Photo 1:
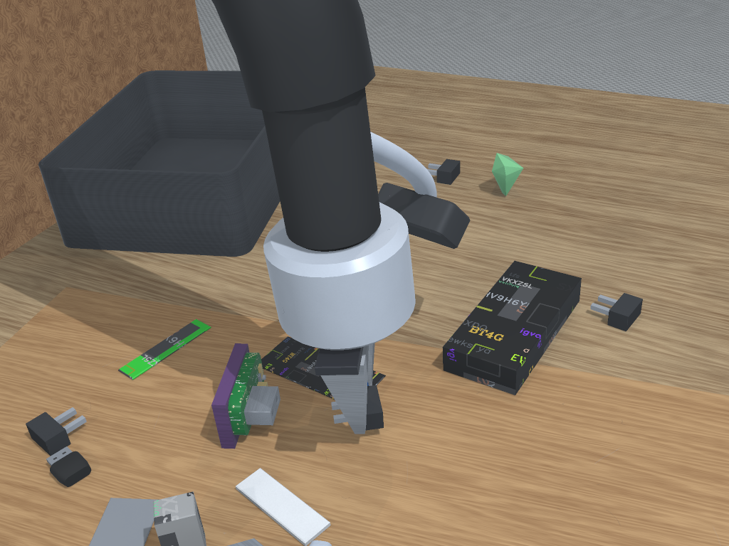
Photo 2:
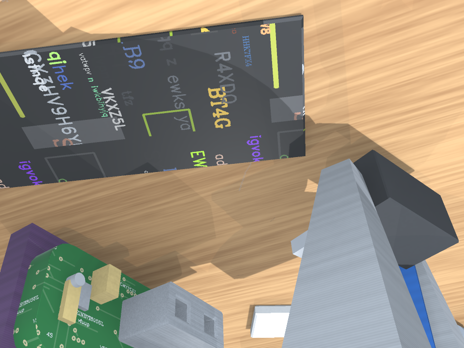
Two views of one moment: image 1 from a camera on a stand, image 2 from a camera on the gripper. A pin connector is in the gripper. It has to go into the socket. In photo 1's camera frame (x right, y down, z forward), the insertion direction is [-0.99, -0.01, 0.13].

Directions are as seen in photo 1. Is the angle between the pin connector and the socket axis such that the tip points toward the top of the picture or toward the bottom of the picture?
down

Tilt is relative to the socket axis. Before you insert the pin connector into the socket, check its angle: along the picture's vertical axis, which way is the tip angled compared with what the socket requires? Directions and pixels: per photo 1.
Down
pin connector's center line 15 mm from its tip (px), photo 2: [363, 228]

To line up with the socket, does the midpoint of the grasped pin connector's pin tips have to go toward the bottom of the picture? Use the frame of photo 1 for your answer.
no

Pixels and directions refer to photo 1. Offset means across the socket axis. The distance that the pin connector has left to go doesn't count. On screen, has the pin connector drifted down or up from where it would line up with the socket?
Down
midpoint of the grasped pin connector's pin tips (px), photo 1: [332, 412]
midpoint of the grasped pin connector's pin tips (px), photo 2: [314, 258]
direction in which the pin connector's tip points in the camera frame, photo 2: [-0.65, 0.53, 0.55]
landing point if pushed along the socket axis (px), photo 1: [276, 411]
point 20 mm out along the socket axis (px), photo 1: [307, 406]
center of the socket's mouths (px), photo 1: [275, 405]

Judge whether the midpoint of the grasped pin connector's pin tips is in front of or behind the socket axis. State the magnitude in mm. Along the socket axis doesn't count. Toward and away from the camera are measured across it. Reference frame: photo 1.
3.1 mm behind
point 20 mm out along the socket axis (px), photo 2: [261, 294]

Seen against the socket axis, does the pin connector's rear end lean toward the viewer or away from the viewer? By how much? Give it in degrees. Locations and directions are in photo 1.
11° away

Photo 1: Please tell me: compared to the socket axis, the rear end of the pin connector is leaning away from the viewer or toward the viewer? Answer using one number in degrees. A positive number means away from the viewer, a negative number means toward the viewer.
11
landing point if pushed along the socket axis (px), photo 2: [197, 301]
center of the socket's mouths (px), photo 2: [197, 317]
